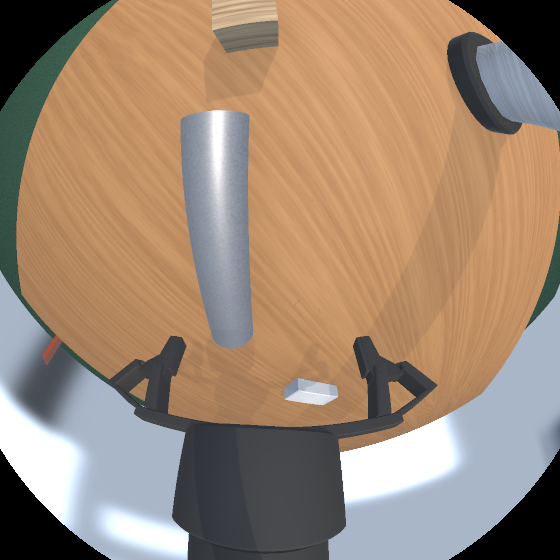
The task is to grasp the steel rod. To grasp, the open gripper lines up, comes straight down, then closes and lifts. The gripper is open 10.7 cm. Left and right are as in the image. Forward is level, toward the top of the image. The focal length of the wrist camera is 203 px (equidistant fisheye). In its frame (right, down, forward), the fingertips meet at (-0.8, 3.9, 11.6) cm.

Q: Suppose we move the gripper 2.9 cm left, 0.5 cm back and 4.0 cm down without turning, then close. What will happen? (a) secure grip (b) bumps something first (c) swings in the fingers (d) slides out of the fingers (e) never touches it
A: c

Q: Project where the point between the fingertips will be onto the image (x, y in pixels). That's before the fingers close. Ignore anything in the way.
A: (232, 306)

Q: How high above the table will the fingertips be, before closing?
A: 1.1 cm

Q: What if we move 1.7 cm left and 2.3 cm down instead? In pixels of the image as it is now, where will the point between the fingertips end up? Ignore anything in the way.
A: (243, 317)

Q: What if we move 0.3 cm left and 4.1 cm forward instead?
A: (255, 290)

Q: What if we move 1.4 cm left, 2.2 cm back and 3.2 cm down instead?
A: (252, 329)

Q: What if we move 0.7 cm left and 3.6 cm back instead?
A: (259, 373)

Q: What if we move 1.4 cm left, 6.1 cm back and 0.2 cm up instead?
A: (252, 389)

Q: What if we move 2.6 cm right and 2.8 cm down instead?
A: (306, 312)

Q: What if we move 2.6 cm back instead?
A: (268, 367)
